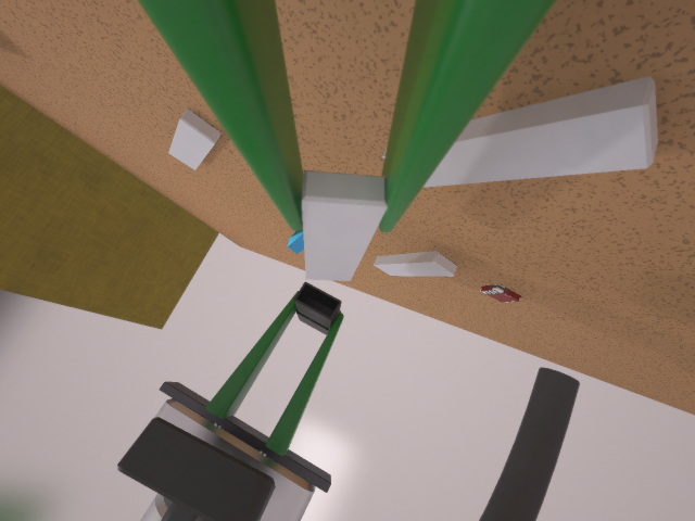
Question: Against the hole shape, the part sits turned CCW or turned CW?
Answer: CCW
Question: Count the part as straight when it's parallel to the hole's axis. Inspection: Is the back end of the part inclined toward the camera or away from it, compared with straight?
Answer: The back end is inclined 5° toward the camera.
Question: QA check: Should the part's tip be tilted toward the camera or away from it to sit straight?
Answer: The tip should be tilted 5° toward the camera.
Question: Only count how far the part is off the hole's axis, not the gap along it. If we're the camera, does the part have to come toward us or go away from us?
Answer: toward us
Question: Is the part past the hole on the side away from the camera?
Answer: Yes
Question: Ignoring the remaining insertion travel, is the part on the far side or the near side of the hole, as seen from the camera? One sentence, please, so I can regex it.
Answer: It is on the far side.
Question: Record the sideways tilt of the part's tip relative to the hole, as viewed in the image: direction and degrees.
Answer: Left, 2°
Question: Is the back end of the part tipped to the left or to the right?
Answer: right
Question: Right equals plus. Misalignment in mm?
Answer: 6.8 mm
